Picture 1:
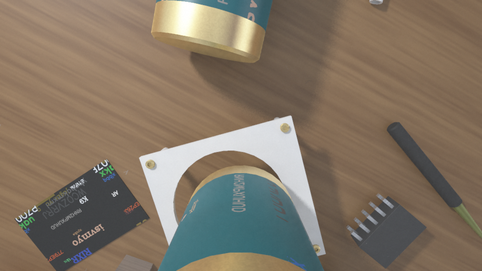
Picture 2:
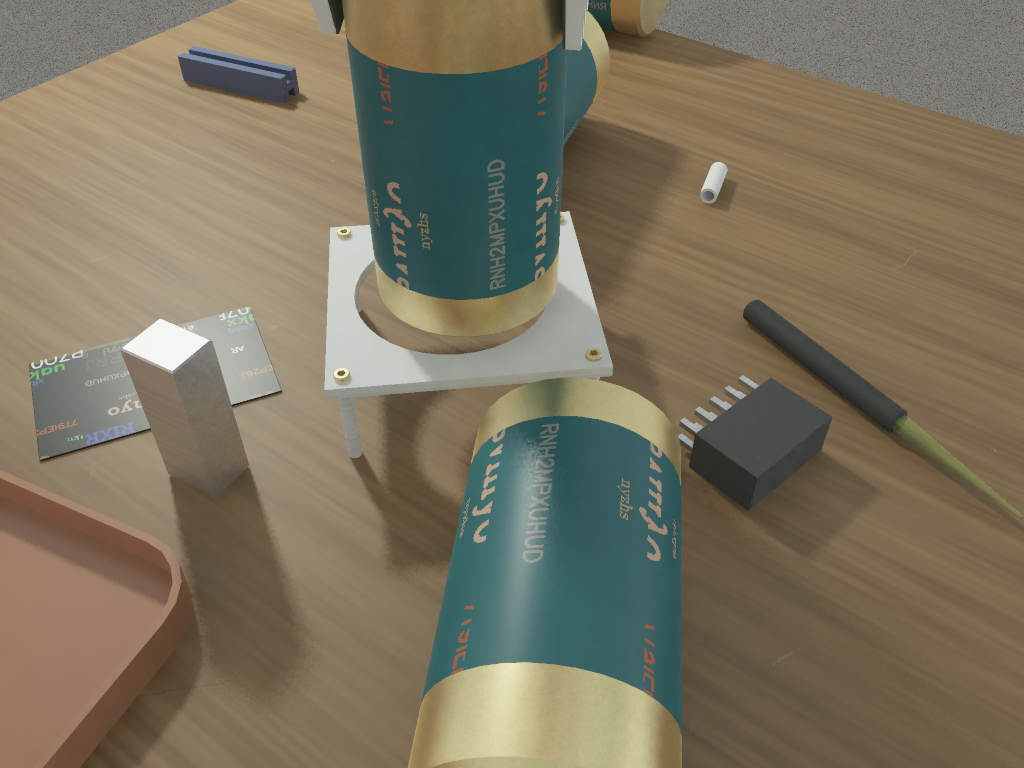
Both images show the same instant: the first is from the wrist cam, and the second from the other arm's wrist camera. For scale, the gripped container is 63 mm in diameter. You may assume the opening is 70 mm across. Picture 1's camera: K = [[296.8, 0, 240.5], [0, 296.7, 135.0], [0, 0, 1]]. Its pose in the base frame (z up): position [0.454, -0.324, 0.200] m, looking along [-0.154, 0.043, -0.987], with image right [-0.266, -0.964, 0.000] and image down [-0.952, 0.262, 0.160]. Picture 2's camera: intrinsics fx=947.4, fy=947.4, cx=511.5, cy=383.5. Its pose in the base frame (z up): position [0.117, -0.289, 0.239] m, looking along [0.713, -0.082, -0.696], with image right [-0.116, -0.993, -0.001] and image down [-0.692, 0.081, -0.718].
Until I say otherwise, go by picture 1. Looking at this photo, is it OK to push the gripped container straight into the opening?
No. Move the gripped container 6.8 mm to the left and 3.0 mm toward the viewer. Then guide it straight in.
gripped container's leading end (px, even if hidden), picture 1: (240, 215)
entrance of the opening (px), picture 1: (230, 206)
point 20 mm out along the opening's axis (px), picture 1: (228, 220)
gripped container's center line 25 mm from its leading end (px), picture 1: (240, 236)
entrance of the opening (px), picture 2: (452, 289)
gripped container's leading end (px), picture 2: (468, 281)
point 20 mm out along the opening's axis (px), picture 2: (449, 243)
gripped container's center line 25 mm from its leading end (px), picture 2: (465, 222)
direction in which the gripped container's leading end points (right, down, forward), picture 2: [0.00, 0.72, 0.70]
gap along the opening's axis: 6.7 mm
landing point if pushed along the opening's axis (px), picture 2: (468, 296)
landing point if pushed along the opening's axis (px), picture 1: (240, 211)
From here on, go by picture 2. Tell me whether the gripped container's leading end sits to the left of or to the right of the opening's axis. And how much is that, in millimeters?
5.8 mm right
